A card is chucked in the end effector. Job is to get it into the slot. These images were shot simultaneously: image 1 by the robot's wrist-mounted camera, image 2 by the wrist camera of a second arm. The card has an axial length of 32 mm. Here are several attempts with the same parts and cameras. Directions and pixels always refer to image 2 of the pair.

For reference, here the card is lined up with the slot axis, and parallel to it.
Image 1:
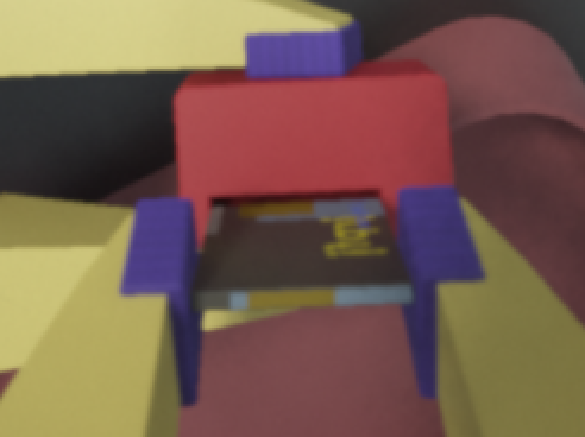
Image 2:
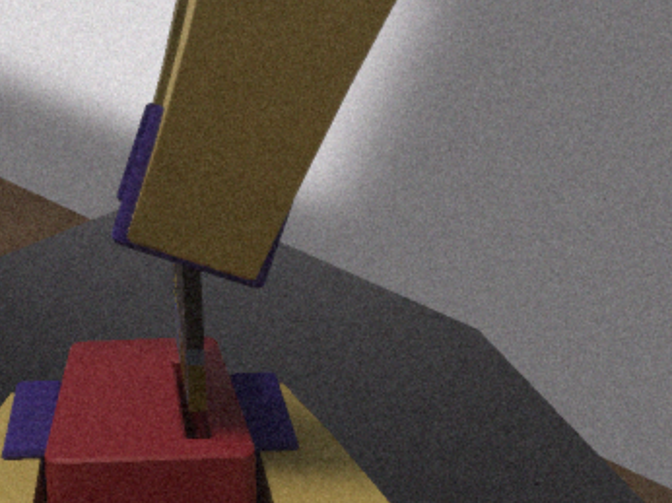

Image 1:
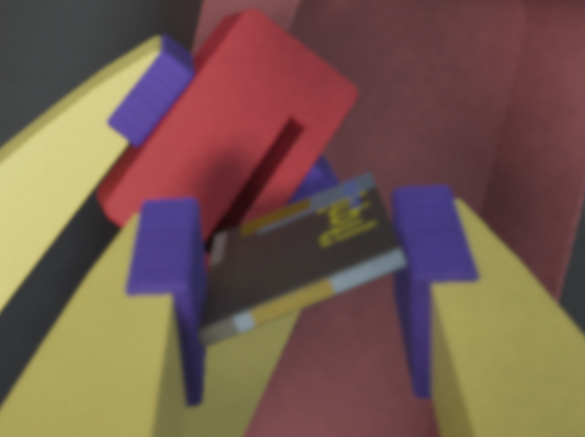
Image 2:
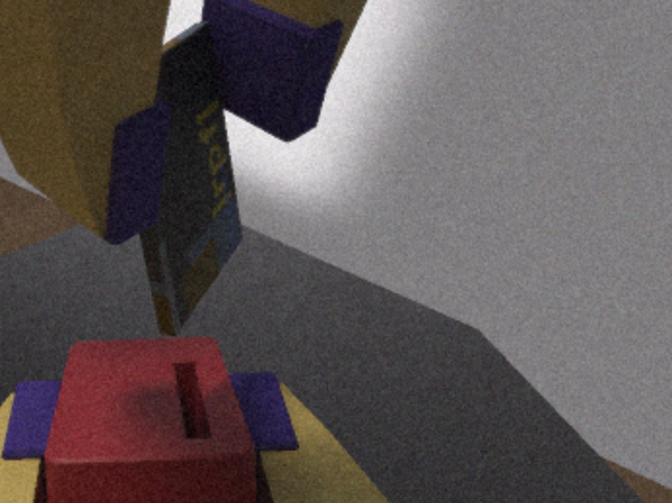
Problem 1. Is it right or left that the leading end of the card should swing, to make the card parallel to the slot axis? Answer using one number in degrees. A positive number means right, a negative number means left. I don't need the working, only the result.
-7
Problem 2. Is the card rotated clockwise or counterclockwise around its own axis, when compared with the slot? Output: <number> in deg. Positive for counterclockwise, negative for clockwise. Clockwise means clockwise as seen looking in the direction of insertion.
-29
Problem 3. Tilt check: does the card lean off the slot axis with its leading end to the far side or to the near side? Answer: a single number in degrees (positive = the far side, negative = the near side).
+16
